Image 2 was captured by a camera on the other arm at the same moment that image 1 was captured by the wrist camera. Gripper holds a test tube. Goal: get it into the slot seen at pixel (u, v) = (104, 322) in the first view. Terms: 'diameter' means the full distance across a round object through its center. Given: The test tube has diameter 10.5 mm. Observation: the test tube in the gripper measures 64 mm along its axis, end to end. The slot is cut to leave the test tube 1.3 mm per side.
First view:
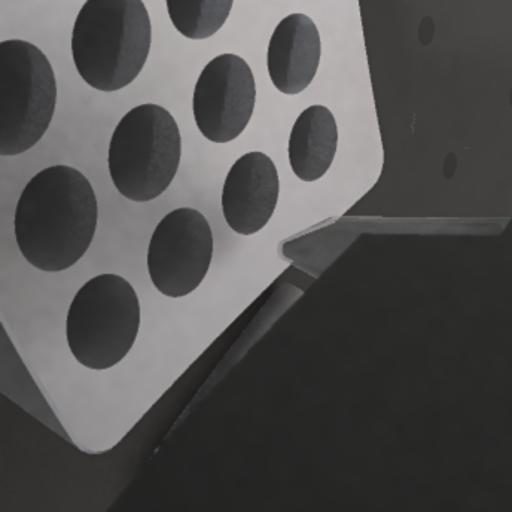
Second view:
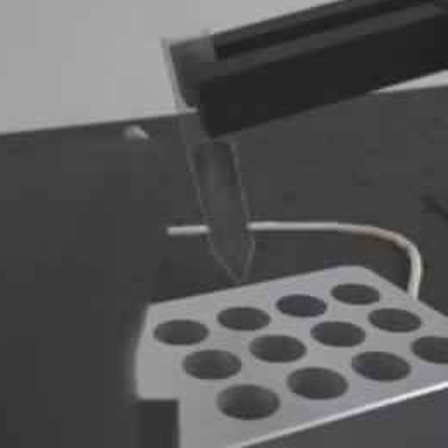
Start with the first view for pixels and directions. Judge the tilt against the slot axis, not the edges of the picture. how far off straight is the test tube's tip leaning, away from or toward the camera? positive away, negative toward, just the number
-7.8°
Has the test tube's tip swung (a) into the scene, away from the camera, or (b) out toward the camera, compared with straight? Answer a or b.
b
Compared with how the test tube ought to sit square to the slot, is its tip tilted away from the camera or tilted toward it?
Toward it
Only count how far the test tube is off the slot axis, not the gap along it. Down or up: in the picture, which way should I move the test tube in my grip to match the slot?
down
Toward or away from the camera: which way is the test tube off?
Away from the camera
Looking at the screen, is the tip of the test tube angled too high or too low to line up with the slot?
Too low
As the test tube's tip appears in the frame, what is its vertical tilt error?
Tip tilted down
